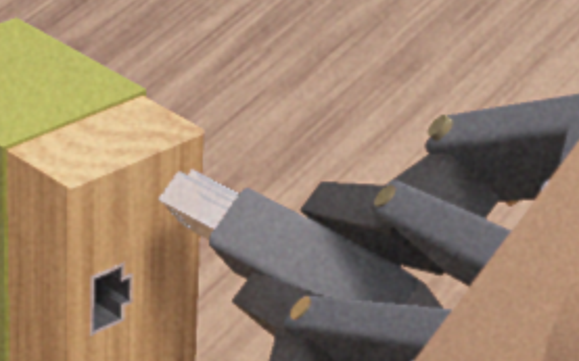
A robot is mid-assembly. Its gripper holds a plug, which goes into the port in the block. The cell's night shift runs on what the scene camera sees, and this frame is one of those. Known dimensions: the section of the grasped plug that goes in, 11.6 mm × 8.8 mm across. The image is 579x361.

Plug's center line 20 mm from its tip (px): [259, 240]
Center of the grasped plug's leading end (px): [180, 198]
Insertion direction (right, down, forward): [-0.62, -0.44, 0.65]

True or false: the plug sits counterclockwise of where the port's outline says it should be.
True.

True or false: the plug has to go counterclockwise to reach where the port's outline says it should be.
False.

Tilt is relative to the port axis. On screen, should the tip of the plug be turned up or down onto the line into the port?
up

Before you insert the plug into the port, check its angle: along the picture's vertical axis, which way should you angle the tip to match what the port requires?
Up
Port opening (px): [107, 298]
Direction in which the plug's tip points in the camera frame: [-0.69, -0.43, 0.58]

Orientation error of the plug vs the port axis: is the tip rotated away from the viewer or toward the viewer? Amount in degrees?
5° toward
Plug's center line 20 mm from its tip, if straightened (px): [252, 240]
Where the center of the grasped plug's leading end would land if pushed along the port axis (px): [155, 184]
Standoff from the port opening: 7.0 mm
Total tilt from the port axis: 6°
